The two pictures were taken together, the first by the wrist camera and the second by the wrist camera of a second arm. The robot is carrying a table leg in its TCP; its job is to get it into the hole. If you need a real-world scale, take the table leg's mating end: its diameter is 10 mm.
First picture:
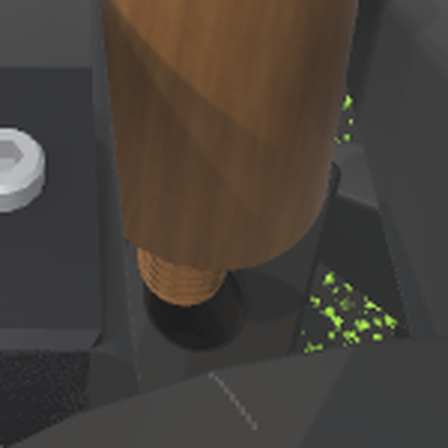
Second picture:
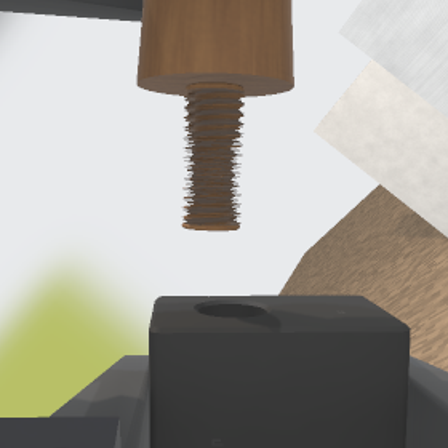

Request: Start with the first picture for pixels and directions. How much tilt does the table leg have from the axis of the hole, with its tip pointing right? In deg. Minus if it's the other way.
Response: -1
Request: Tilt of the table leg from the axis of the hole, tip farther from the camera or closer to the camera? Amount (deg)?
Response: 1° closer
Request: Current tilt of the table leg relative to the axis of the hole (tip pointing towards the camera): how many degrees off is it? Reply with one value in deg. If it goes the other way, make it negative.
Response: 1
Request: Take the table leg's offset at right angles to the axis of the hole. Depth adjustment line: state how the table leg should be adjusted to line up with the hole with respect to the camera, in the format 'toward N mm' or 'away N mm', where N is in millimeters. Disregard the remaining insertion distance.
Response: away 3.1 mm
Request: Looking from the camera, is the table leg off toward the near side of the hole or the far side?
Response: Near side
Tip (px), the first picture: [181, 262]
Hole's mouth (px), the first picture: [195, 296]
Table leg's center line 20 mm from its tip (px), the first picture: [198, 160]
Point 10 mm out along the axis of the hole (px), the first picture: [202, 254]
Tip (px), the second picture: [210, 228]
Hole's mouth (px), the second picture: [232, 308]
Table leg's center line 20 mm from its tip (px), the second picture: [214, 103]
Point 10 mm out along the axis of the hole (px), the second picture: [232, 247]
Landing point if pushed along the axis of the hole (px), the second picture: [210, 305]
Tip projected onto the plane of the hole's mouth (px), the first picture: [172, 317]
